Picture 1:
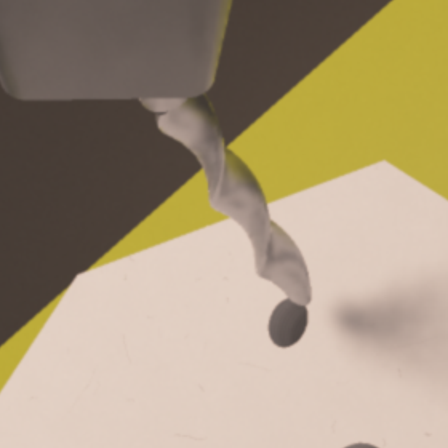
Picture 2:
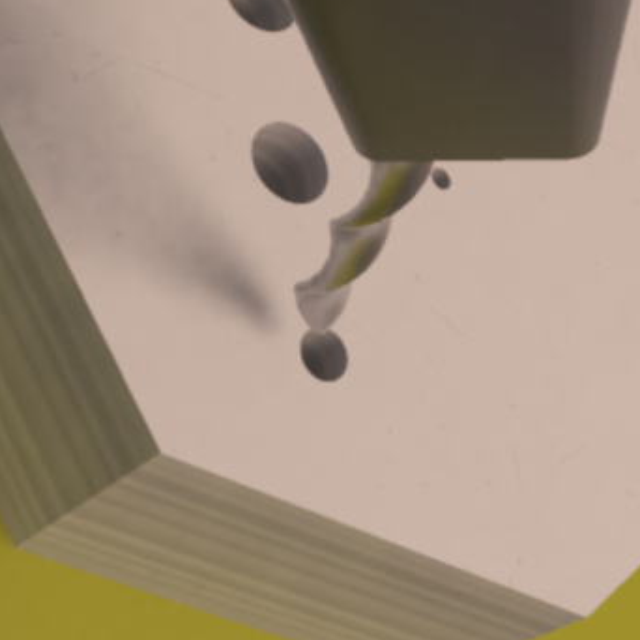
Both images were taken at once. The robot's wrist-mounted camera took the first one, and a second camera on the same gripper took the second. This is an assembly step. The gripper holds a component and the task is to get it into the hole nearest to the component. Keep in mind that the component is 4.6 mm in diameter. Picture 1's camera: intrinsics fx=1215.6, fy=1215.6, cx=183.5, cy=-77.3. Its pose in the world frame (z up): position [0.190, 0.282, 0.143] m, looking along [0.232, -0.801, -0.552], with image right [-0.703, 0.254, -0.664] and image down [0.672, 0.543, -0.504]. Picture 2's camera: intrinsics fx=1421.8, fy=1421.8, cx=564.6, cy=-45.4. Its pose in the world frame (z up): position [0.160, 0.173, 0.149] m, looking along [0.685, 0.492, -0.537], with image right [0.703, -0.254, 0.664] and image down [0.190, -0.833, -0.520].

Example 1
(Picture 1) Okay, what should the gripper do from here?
Swing the component's tail end 15.7 degrees down in the image and 13.0 degrees away from the camera, pivoting on its leading end. Shift the component 3.1 mm down in the image and 4.0 mm away from the camera. Then push it straight in.
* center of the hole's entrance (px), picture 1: [288, 322]
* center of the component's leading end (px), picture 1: [294, 288]
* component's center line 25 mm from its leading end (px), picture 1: [197, 135]
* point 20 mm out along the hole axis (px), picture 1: [149, 249]
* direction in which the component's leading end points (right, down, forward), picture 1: [0.37, 0.68, 0.63]
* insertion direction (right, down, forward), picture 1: [0.66, 0.50, 0.55]
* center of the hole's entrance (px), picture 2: [324, 354]
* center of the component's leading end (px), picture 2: [311, 309]
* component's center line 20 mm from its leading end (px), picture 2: [377, 199]
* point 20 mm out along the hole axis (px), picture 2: [468, 261]
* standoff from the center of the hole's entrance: 5.4 mm
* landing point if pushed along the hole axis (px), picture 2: [275, 334]
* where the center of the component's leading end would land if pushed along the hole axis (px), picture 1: [329, 307]
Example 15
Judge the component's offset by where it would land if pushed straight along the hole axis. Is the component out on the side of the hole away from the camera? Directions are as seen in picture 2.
No
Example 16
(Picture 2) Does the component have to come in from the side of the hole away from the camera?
No
